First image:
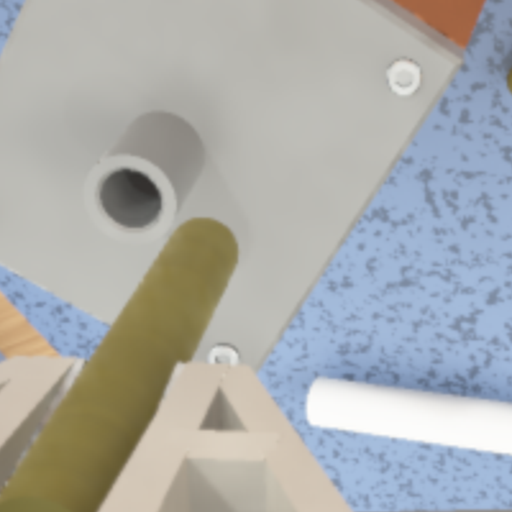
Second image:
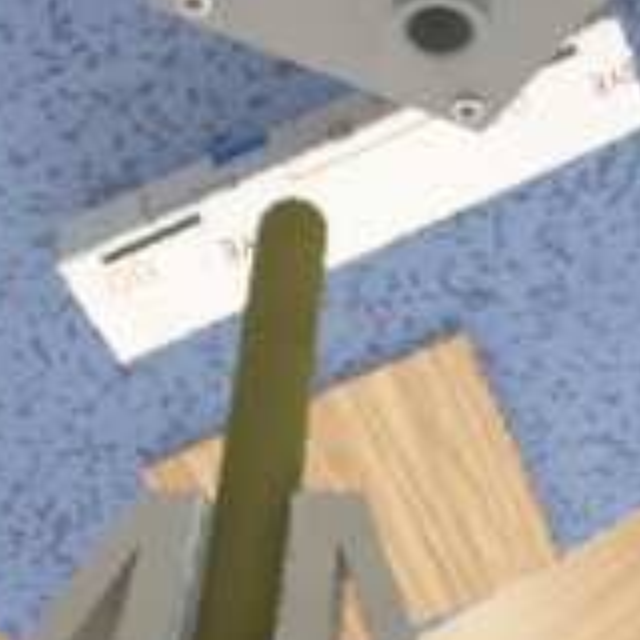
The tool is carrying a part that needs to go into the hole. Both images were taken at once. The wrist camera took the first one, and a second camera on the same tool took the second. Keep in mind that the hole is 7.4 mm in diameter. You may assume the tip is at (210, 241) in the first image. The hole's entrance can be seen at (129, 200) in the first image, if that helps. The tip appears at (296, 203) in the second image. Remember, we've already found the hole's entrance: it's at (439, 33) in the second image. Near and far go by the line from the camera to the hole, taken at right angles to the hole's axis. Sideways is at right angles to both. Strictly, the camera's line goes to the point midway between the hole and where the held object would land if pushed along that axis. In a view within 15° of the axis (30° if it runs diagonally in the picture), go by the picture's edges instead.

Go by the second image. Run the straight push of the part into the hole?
Not yet. Swing the part's tail end 2° closer to the camera, pivoting on its tip. Shift the part 12.9 mm right and 5.7 mm closer to the camera. Then push it straight in.
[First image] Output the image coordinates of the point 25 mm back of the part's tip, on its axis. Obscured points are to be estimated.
(152, 341)
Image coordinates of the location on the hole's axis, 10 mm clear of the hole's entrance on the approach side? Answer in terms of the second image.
(435, 101)
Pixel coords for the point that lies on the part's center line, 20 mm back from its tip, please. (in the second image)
(272, 387)
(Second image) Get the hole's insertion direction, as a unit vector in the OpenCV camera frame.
[0.00, -0.75, 0.66]
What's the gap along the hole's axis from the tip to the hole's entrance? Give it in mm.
20.4 mm
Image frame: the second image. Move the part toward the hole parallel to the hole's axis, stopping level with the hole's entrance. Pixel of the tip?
(318, 56)
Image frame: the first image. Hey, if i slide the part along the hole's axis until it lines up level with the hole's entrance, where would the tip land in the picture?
(241, 175)
